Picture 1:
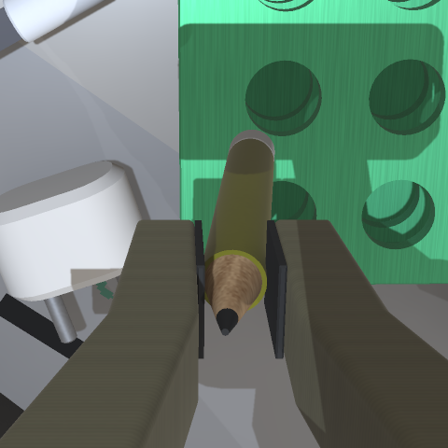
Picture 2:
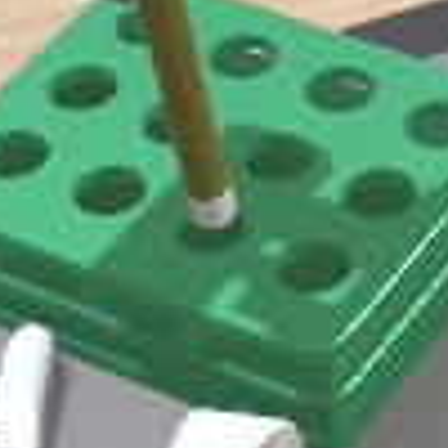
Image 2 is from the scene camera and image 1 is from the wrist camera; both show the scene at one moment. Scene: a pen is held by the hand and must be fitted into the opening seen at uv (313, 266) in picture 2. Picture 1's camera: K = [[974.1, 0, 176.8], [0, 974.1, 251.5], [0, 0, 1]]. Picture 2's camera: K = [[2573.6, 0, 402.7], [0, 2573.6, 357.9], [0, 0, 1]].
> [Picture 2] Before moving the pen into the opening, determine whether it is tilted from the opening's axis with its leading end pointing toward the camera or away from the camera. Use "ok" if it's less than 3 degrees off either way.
Away
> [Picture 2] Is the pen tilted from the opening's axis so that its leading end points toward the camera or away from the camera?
Away
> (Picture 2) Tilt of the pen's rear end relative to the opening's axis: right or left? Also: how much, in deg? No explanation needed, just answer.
4 degrees left
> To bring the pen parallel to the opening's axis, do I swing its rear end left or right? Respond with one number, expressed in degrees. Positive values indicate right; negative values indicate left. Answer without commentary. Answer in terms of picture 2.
4
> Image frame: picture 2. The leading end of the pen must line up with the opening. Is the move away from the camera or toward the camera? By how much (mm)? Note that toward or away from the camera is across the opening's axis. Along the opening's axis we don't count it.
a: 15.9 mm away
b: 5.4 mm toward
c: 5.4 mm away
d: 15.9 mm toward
b
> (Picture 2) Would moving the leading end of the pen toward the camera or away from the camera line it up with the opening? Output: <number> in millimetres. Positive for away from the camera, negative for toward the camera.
-5.4
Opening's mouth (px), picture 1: (279, 216)
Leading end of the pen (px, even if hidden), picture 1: (252, 150)
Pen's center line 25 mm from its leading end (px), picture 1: (247, 184)
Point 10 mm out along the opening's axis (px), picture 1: (284, 231)
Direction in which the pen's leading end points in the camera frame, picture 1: [0.11, -0.34, 0.93]
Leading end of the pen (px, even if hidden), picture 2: (214, 215)
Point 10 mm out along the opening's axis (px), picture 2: (310, 230)
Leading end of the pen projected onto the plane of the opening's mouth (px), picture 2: (221, 260)
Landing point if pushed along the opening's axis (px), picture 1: (247, 135)
